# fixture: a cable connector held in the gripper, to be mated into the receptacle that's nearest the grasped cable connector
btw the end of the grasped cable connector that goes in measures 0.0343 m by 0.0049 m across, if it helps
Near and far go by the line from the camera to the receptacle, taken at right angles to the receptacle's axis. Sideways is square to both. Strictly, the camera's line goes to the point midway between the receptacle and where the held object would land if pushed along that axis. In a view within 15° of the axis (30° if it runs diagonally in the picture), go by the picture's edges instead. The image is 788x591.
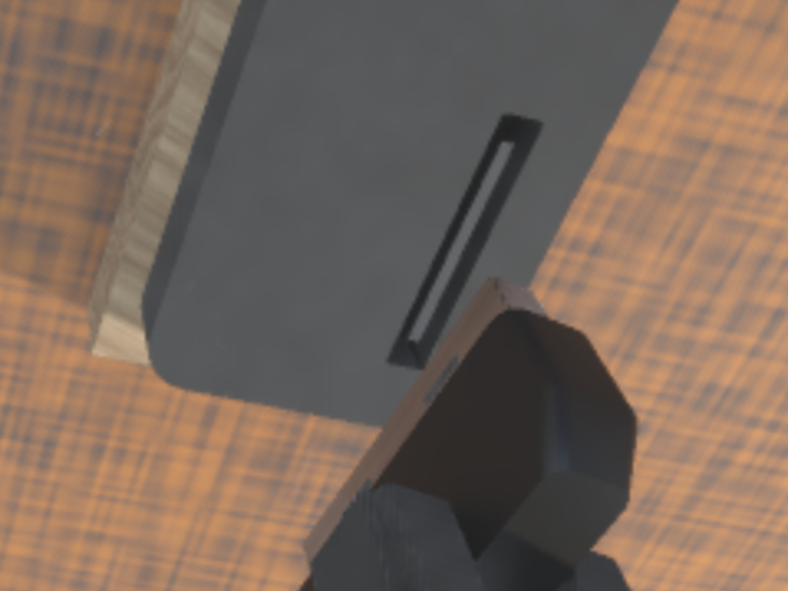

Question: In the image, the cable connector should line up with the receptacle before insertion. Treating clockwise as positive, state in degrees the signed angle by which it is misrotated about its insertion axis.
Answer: +9.0°
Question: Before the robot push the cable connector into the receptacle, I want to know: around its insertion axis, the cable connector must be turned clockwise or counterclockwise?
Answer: Counterclockwise
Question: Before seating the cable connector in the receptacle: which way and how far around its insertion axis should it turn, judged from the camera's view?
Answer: counterclockwise 9.0°
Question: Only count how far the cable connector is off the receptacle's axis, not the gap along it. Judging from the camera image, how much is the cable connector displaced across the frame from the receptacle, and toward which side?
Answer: 12 mm toward the left
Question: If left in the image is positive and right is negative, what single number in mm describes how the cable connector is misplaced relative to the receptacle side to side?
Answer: +12 mm
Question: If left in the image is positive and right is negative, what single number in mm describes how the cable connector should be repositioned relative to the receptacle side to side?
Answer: -12 mm
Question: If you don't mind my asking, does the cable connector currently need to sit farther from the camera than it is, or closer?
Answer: farther
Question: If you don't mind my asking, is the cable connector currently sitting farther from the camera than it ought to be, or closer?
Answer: closer
